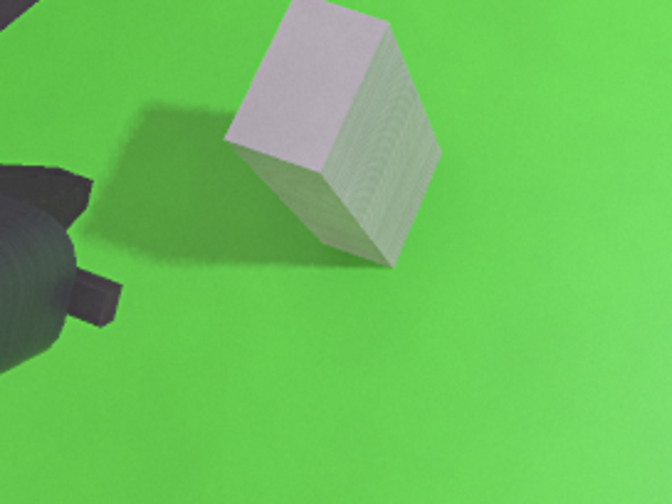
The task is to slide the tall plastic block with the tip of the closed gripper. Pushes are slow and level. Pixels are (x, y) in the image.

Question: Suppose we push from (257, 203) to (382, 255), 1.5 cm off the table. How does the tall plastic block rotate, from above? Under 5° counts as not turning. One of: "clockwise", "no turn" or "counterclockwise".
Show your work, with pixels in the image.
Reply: In the image, it goes mostly right.
The center of mass is at (350, 147). Projected to the push's height, it's at (375, 186).
The push's line passes below the center of mass.
Pushing right, below the center of mass, turns it counterclockwise.
Answer: counterclockwise
